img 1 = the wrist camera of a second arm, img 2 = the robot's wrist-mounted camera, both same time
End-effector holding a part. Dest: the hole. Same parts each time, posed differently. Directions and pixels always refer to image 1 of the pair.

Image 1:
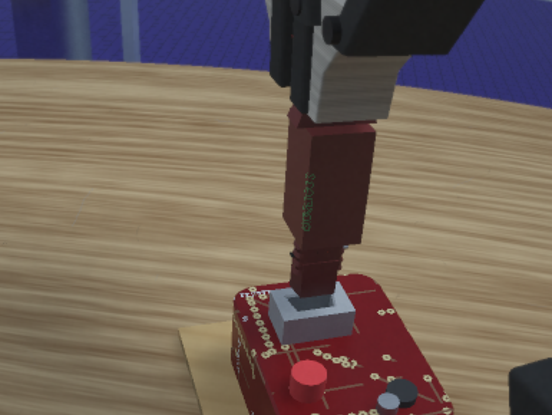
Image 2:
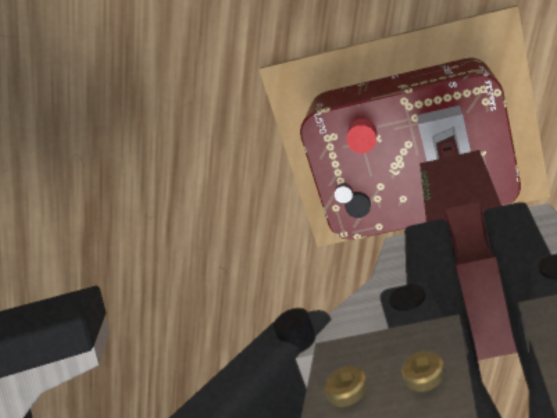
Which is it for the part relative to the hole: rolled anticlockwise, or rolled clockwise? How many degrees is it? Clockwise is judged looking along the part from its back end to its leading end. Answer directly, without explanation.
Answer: 0°
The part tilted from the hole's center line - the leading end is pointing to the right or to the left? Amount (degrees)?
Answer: 0°
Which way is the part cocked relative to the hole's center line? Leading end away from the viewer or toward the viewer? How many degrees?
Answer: 0°

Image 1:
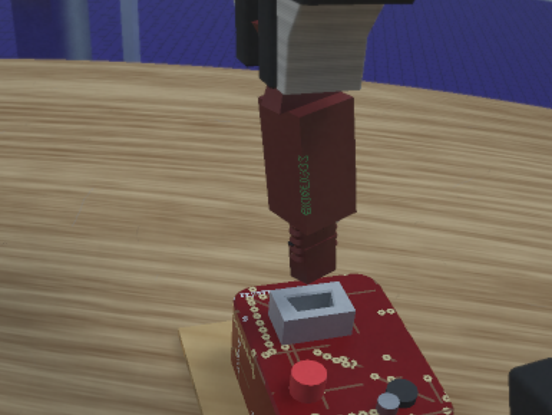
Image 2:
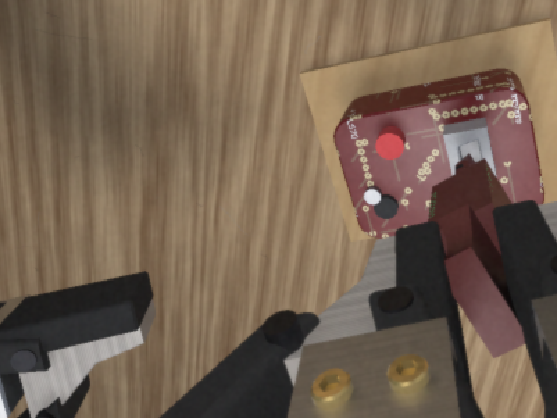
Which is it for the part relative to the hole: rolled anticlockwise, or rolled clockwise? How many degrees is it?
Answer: Anticlockwise, 19°
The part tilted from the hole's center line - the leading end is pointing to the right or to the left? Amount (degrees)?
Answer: Right, 7°

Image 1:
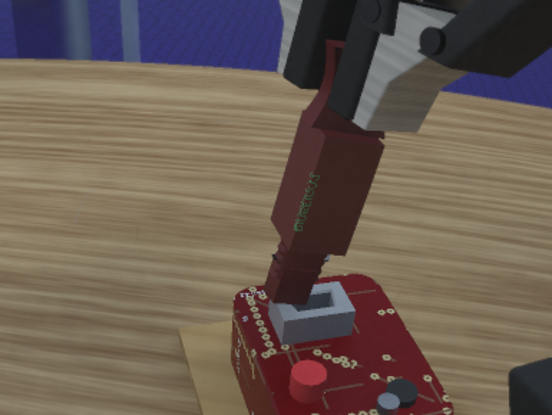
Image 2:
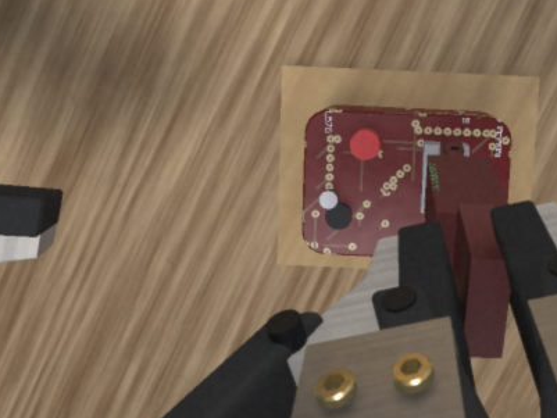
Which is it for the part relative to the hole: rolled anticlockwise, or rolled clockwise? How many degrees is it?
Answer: 0°
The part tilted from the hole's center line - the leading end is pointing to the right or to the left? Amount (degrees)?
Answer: Left, 12°
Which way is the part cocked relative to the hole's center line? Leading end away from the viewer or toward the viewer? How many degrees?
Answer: Toward, 7°

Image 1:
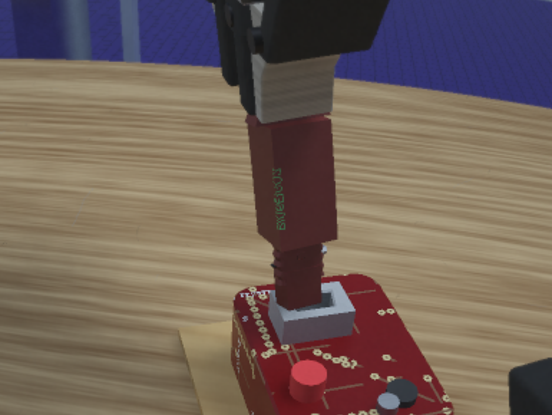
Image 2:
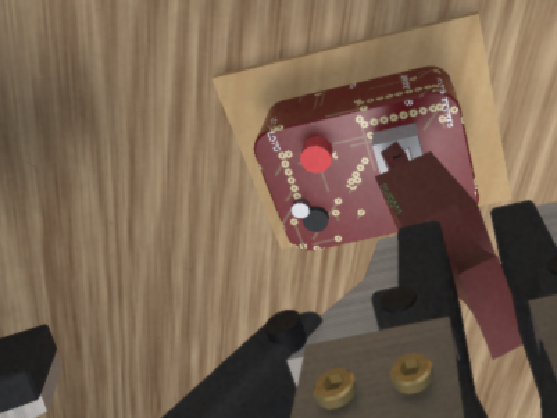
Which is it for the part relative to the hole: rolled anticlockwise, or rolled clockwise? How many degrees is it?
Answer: Anticlockwise, 6°
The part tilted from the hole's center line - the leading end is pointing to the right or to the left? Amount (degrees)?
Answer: Right, 9°
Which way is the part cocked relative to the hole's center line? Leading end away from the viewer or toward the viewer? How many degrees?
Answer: Toward, 12°

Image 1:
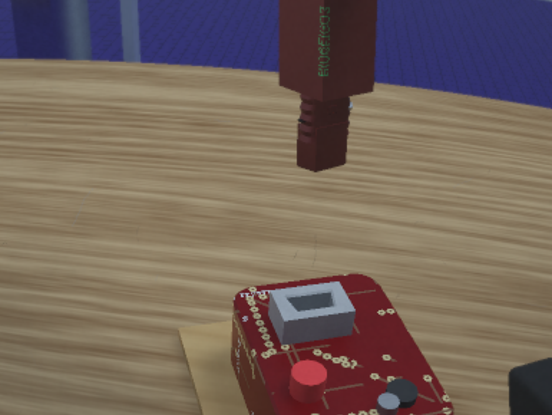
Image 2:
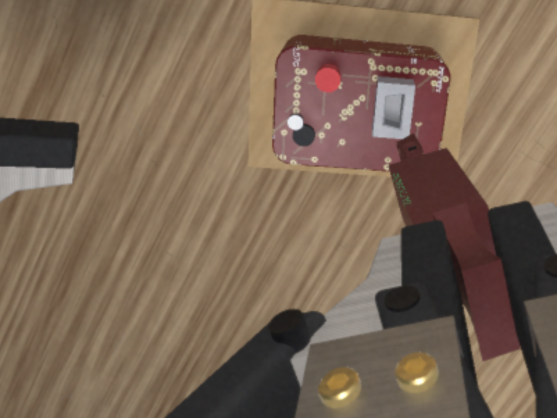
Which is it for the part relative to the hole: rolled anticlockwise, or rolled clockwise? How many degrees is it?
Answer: Anticlockwise, 20°
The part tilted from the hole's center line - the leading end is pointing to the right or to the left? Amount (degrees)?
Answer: Right, 3°
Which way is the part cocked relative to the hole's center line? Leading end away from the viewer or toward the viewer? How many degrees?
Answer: Toward, 6°
